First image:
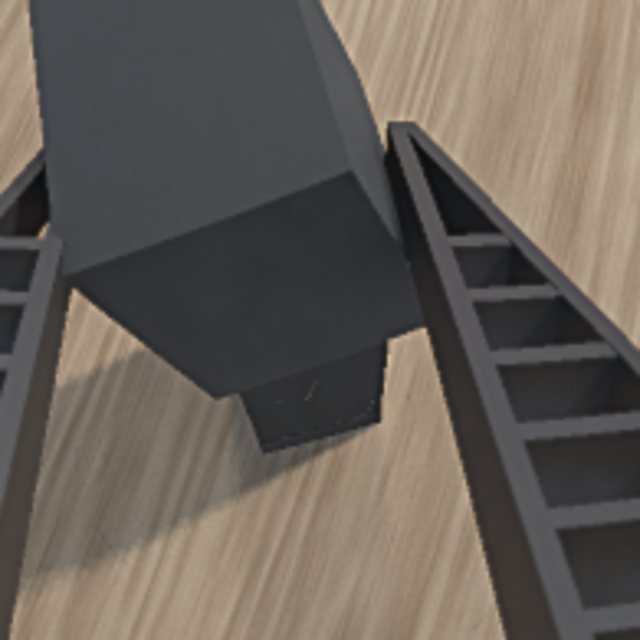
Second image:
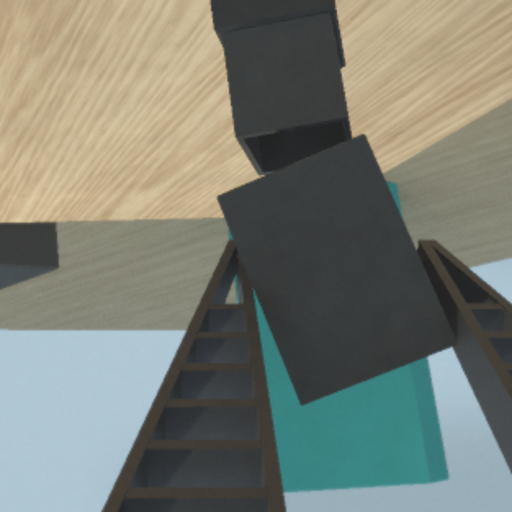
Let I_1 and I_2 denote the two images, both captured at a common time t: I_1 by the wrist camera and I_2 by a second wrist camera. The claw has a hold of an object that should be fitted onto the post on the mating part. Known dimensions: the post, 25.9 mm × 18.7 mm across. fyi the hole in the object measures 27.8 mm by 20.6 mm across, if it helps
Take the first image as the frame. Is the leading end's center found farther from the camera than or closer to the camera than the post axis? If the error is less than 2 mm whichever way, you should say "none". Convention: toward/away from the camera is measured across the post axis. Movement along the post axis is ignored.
closer

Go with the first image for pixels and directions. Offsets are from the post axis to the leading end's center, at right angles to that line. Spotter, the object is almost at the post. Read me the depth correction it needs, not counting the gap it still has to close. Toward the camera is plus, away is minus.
-8 mm

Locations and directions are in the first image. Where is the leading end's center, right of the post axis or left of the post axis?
right

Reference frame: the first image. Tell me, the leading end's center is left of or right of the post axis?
right

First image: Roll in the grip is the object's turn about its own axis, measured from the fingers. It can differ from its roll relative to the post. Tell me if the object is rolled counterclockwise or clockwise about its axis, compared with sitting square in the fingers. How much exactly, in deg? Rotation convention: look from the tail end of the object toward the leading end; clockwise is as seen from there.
counterclockwise, 12 degrees

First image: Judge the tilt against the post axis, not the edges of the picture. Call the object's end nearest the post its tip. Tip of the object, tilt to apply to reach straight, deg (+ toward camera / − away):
-7°

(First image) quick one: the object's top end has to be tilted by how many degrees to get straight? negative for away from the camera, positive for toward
+7°
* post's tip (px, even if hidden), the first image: (273, 195)
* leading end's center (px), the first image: (293, 232)
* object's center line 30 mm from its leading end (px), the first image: (183, 89)
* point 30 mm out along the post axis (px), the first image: (252, 68)
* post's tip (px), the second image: (299, 148)
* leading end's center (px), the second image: (296, 176)
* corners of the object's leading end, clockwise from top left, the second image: (215, 195), (364, 132), (364, 161), (242, 212)
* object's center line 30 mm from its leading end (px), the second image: (368, 346)
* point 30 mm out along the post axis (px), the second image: (324, 317)
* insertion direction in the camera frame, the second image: [-0.11, -0.96, 0.27]
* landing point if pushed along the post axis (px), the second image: (290, 136)
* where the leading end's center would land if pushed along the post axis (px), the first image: (296, 255)
